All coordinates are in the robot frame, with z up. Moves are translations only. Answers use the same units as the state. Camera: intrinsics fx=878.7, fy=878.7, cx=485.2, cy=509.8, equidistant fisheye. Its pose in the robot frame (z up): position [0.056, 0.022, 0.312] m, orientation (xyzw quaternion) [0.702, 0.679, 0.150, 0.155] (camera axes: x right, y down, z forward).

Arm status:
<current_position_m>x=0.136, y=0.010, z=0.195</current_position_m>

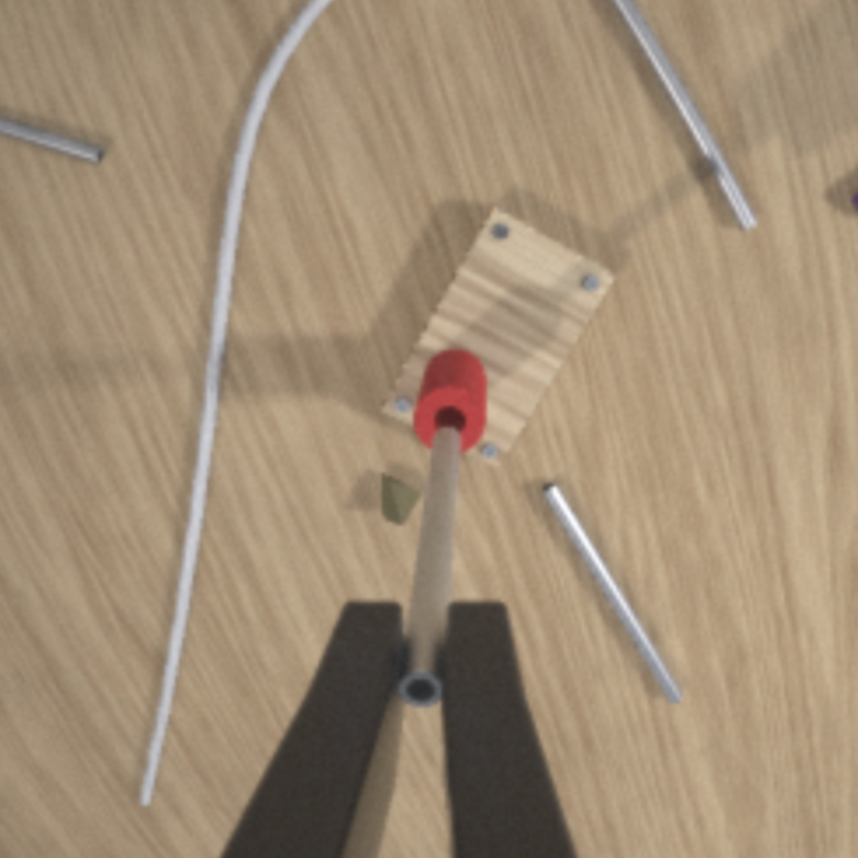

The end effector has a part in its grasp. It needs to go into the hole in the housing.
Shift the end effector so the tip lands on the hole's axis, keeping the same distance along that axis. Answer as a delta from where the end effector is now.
x=0.000, y=0.000, z=0.000

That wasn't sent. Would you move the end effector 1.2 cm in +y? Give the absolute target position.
x=0.136, y=0.022, z=0.195
